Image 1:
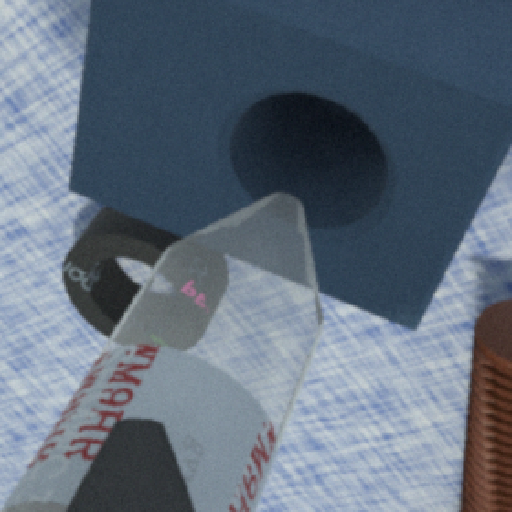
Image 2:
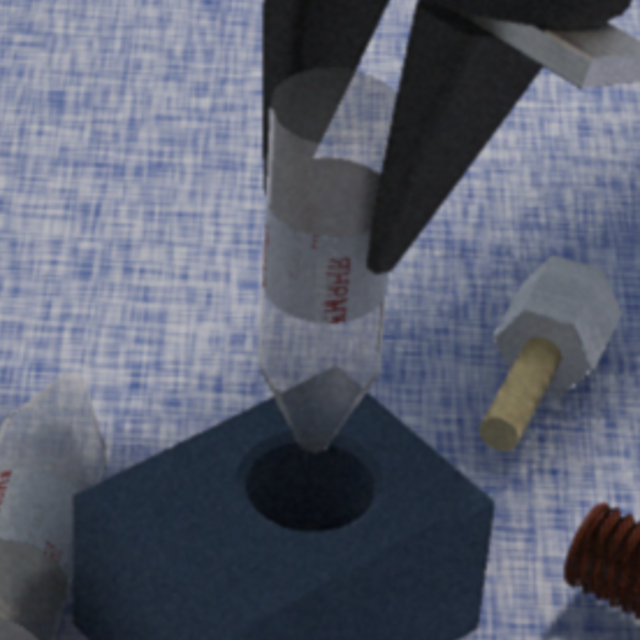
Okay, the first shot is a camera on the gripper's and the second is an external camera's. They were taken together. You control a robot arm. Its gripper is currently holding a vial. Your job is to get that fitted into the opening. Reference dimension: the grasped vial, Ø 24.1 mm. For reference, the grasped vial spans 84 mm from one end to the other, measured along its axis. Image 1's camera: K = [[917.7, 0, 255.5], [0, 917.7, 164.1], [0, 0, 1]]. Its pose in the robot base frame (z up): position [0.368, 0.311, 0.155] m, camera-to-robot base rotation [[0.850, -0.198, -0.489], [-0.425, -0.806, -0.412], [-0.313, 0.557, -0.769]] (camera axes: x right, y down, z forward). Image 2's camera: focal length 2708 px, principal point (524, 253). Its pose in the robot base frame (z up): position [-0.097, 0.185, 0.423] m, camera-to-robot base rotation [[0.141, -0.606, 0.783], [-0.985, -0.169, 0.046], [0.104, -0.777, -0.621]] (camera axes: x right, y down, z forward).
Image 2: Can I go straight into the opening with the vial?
Yes. It's lined up and straight, so slide it straight in.
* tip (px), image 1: (284, 208)
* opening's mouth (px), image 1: (303, 170)
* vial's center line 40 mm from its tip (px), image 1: (185, 407)
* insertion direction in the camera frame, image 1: [0.31, -0.56, 0.77]
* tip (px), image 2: (313, 441)
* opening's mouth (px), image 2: (311, 479)
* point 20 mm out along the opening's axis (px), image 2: (316, 406)
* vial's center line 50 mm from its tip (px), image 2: (327, 249)
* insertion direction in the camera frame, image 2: [-0.10, 0.78, 0.62]
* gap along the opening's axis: 10.5 mm
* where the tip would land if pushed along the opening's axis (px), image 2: (310, 479)
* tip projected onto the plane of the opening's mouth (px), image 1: (303, 170)
